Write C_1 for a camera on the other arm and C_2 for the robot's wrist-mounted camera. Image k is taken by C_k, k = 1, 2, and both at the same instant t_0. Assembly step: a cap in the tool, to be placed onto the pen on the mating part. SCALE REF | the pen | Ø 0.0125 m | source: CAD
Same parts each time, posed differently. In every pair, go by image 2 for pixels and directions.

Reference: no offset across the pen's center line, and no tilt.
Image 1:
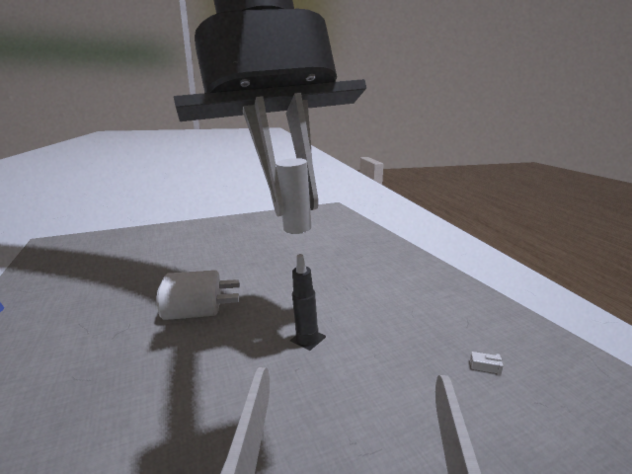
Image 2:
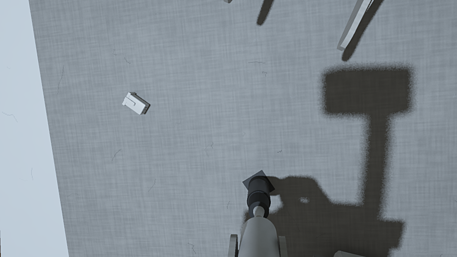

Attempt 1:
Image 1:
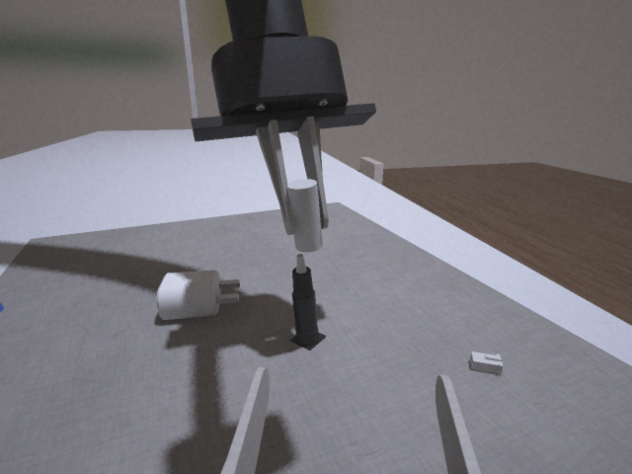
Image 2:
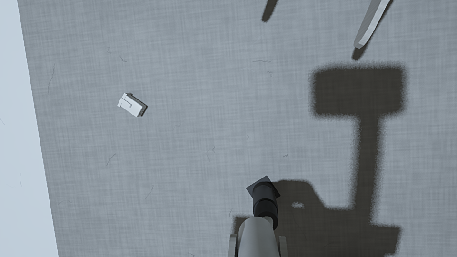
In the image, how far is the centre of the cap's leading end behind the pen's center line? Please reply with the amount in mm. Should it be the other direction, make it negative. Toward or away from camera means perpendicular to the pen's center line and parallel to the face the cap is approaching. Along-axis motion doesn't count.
-1.4

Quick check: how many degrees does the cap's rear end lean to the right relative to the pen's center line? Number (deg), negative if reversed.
+2
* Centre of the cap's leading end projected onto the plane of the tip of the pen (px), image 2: (256, 228)
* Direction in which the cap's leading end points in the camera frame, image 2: [0.05, -0.07, 1.00]
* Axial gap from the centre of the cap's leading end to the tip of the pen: 5.5 mm

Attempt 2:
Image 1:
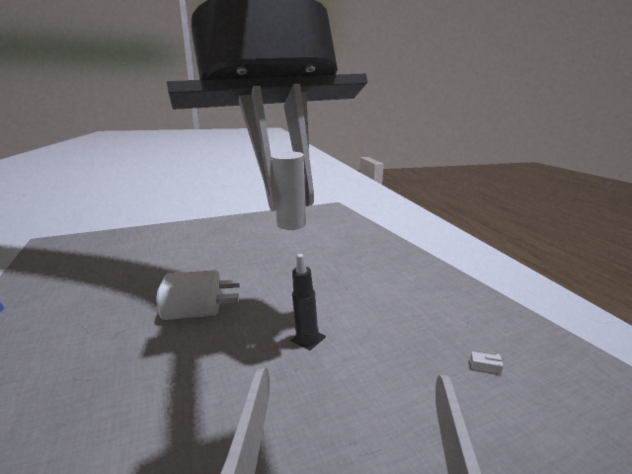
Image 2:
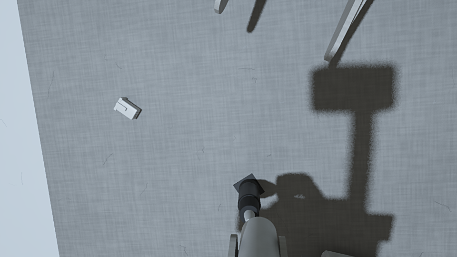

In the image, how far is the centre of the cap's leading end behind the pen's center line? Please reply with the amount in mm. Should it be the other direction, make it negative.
-4.1

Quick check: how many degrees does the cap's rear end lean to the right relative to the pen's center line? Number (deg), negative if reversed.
-2
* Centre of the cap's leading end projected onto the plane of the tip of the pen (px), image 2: (257, 214)
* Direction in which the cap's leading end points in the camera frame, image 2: [0.10, -0.07, 0.99]
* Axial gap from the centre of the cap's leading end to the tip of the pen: 22.6 mm
